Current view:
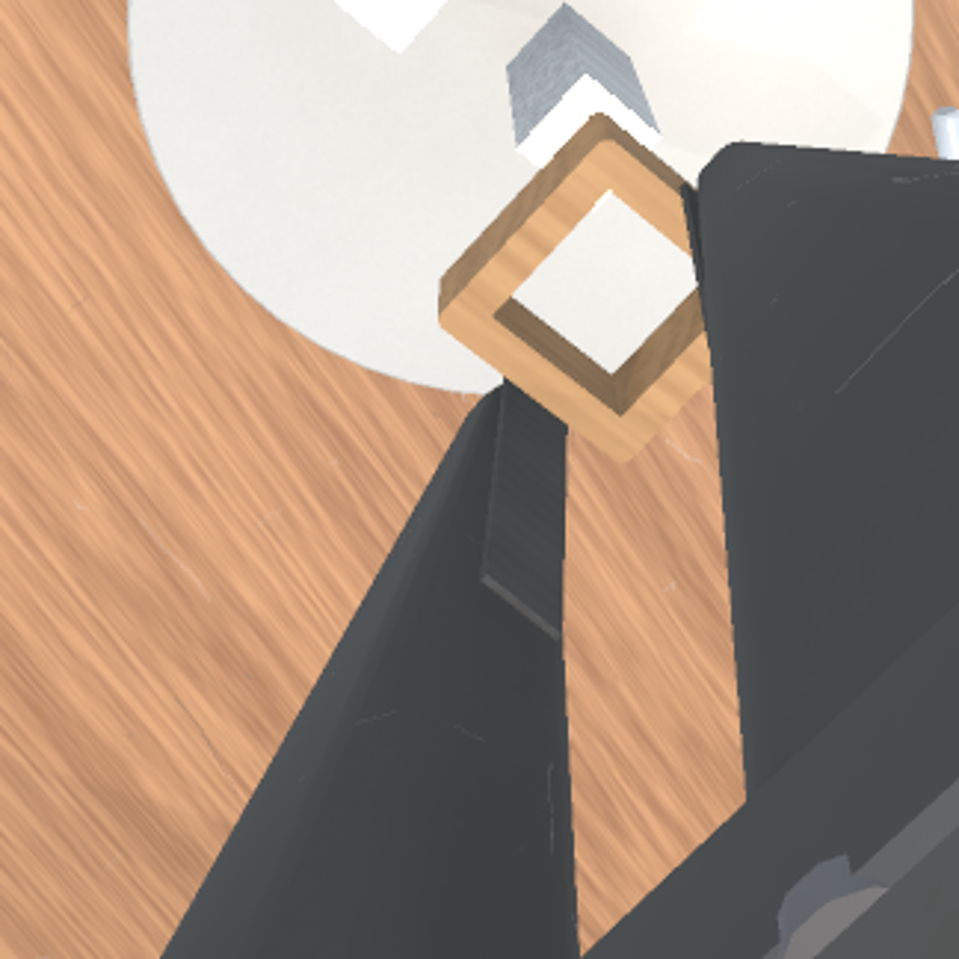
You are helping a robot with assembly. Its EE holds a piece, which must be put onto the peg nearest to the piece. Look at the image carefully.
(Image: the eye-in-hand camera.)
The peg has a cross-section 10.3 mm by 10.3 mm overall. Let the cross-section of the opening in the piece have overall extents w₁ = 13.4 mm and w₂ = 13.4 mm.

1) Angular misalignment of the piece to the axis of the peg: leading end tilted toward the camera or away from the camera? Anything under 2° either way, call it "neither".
neither
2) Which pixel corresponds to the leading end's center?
x=606, y=268
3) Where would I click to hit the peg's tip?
x=589, y=143
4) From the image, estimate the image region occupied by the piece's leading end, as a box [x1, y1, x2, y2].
[433, 105, 776, 423]
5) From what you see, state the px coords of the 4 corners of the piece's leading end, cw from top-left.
x=597, y=105, x=776, y=254, x=614, y=423, x=433, y=283
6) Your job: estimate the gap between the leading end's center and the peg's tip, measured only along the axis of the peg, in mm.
30.5
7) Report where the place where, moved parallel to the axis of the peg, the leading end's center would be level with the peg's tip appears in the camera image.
x=576, y=143
